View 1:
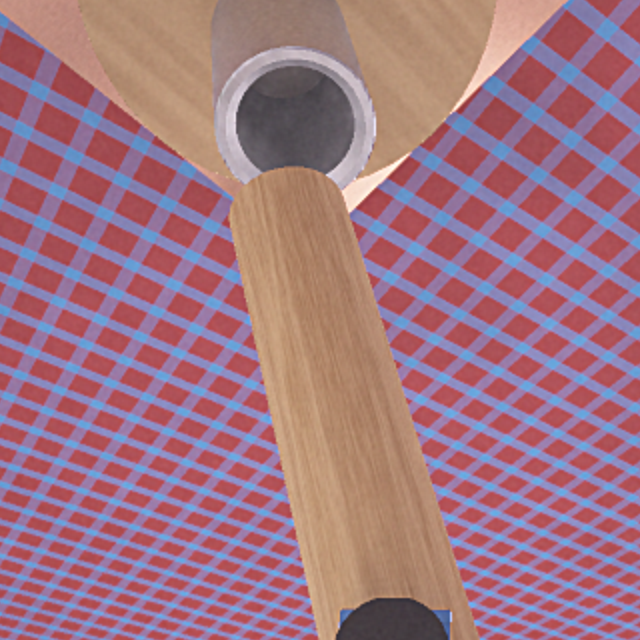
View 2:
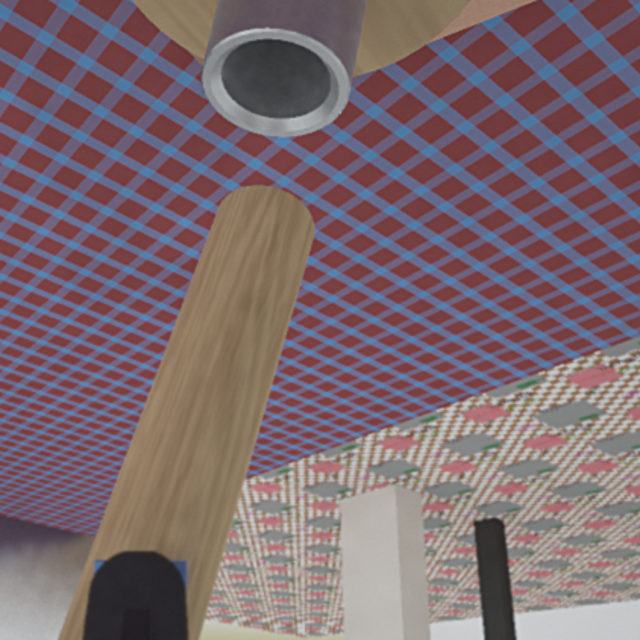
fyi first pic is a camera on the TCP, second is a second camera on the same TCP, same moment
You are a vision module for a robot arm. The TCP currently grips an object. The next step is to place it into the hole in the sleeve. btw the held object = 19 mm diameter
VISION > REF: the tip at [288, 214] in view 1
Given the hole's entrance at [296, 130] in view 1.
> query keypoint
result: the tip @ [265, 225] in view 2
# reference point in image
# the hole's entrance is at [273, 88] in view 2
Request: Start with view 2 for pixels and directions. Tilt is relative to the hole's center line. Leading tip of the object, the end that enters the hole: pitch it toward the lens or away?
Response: Toward the lens
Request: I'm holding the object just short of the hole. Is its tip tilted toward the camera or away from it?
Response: Away from the camera.
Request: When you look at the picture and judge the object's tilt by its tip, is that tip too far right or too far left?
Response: The tip is too far right.
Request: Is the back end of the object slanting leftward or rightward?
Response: It slants leftward.
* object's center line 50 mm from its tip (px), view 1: [354, 470]
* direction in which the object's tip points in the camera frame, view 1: [-0.25, -0.84, 0.48]
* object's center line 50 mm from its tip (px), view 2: [193, 443]
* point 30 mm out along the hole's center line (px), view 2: [245, 220]
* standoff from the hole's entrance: 30.4 mm
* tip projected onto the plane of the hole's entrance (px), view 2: [292, 91]
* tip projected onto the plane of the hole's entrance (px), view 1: [276, 133]
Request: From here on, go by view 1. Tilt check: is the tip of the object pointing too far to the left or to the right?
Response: left
